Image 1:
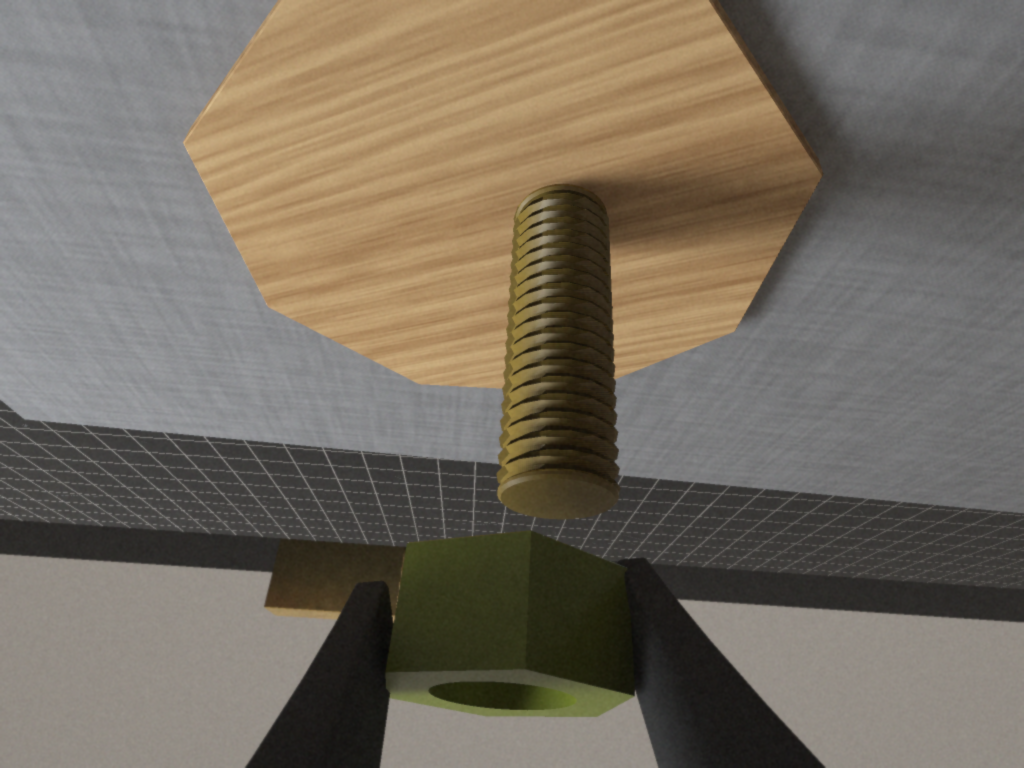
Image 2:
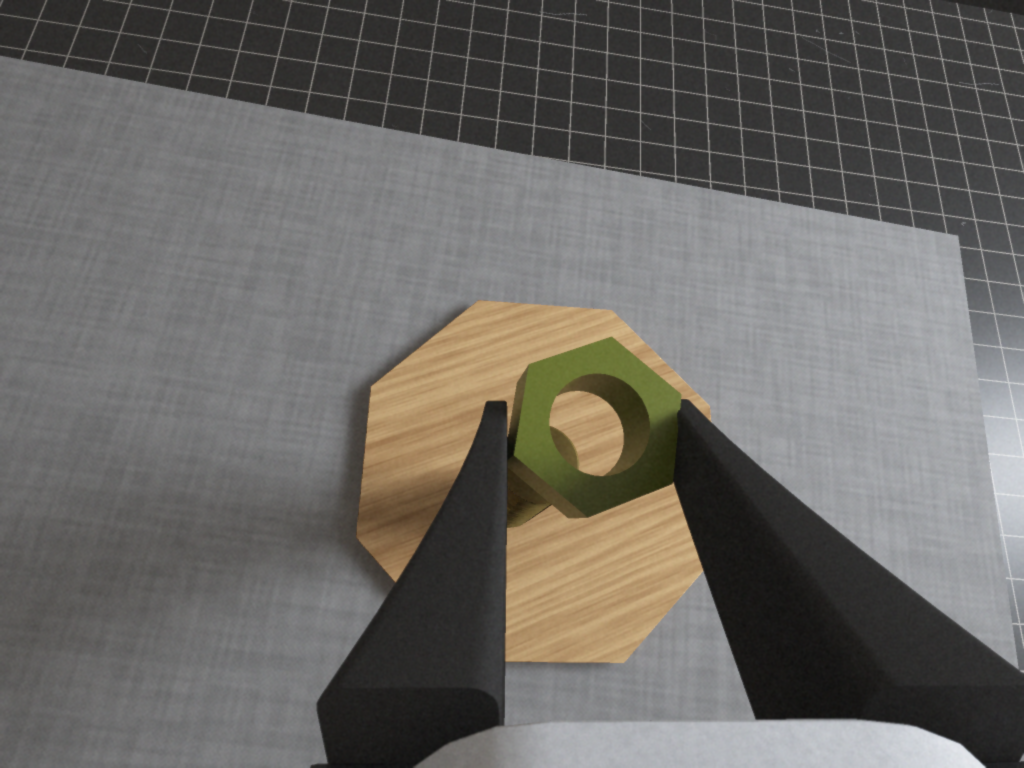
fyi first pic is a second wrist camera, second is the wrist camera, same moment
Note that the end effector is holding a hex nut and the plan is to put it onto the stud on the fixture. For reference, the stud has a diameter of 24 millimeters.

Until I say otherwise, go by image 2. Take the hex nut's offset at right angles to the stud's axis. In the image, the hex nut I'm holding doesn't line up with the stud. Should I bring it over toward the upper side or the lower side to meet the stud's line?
lower
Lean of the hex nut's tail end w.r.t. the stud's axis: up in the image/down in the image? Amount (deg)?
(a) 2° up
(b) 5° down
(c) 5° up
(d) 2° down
b
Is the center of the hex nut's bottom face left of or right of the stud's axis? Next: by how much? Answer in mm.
Right, 8 mm
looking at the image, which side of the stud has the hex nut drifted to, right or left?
right
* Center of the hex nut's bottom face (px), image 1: (509, 575)
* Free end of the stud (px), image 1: (557, 500)
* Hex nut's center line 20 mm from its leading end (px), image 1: (502, 694)
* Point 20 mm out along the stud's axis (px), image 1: (556, 610)
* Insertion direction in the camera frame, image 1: [0.05, -0.86, 0.51]
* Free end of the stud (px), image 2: (540, 462)
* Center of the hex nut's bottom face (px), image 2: (579, 435)
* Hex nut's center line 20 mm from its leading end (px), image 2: (599, 424)
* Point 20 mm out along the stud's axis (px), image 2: (554, 447)
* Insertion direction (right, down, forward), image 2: [-0.13, 0.31, 0.94]
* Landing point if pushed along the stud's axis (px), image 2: (568, 446)
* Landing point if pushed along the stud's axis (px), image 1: (513, 507)
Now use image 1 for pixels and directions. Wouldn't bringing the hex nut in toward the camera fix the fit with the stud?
Yes
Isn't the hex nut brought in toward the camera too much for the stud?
No
